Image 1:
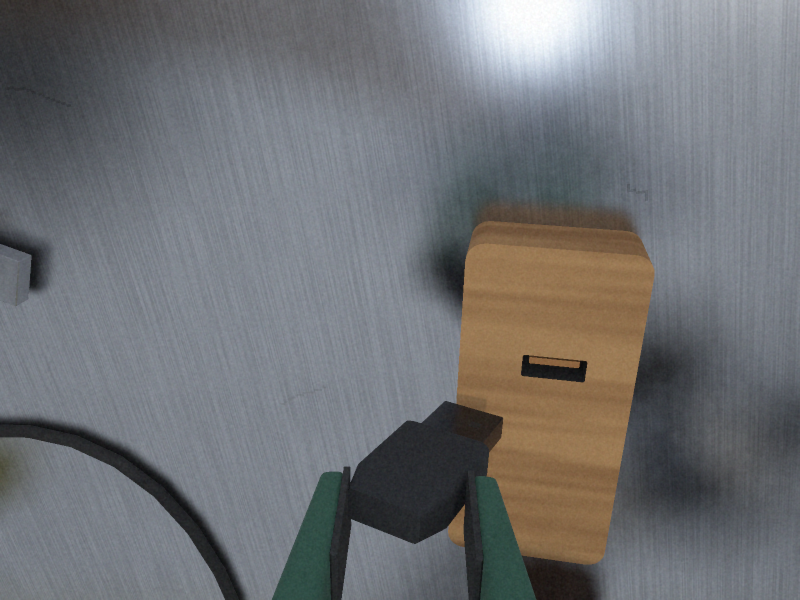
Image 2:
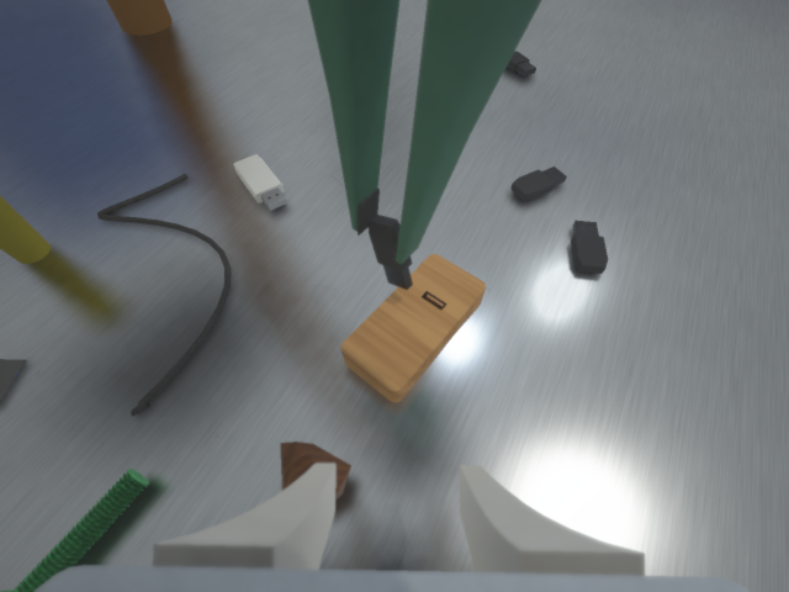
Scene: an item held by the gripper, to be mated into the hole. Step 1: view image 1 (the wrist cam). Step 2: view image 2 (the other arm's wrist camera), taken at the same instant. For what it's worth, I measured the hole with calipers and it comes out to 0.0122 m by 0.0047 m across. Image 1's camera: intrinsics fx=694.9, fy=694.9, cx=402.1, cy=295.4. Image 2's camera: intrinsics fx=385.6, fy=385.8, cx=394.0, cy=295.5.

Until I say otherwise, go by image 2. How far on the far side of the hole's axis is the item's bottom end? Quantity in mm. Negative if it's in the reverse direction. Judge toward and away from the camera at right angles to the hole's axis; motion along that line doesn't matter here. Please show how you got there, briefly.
Image 2: leading end at [400, 283], hole at [433, 300]
Image 1: leading end at [472, 418], hole at [553, 368]
Let g be the gap along the axis, d the offset away from image 2's camera, and s the offset to the right in image 2
s ≈ -16.1 mm
In image 2 it looks 5.7 mm out along the axis: 0.55 g + 0.83 d + 0.07 s = 5.7
In image 1 it looks 8.9 mm out along the axis: 0.48 g - 0.79 d - 0.39 s = 8.9
Solving: g = 9.1 mm, d = 2.2 mm
So: +2.2

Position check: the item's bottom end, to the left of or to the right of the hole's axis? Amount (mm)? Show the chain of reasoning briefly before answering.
Leading end at [400, 283], hole at [433, 300]
Gap along the axis ≈ 9.1 mm
Pushed straight in, it lands at [400, 294]
Its miss has a component of 33.6 px to the left
Scale that way ≈ 2.09 px/mm
Offset = 33.6 / 2.09 = 16.1 mm
So: 16.1 mm left

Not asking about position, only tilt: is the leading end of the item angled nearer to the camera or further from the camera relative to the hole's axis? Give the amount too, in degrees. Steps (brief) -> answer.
Leading end at [400, 283]
30 mm back along its center line: [385, 228]
If it were straight, that would be at [400, 240]
The difference has a component of 13.2 px further from the camera
At about 1.83 px/mm, that's 13.2 / 1.83 = 7.2 mm
Its back end leans asin(7.2 / 30) = 14° that way, so its leading end points nearer to the camera
So: 14° nearer

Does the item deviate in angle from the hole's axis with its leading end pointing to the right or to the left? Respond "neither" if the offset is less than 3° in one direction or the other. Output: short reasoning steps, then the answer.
Leading end at [400, 283]
30 mm back along its center line: [385, 228]
If it were straight, that would be at [400, 240]
The difference has a component of 16.4 px to the left
At about 2.45 px/mm, that's 16.4 / 2.45 = 6.7 mm
Its back end leans asin(6.7 / 30) = 13° that way, so its leading end points to the right
So: Right

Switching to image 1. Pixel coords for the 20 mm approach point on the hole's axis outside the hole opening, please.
[556, 426]

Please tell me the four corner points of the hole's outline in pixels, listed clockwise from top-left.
[522, 354], [587, 361], [584, 382], [520, 375]

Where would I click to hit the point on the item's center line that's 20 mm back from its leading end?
[425, 469]

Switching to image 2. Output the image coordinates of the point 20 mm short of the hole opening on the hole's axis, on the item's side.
[437, 275]

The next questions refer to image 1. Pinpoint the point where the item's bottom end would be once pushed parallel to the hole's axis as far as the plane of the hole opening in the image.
[476, 394]

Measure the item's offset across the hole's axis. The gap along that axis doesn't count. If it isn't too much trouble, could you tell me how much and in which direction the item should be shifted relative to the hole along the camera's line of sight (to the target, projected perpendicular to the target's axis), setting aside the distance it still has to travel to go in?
6.9 mm toward the camera

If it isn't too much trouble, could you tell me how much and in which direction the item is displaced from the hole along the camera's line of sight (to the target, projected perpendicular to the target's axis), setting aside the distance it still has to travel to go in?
6.9 mm away from the camera

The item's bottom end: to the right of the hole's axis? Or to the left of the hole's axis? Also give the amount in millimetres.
14.7 mm left

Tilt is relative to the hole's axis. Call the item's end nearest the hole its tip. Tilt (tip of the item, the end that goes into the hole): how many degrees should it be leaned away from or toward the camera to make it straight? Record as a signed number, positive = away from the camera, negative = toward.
-5°
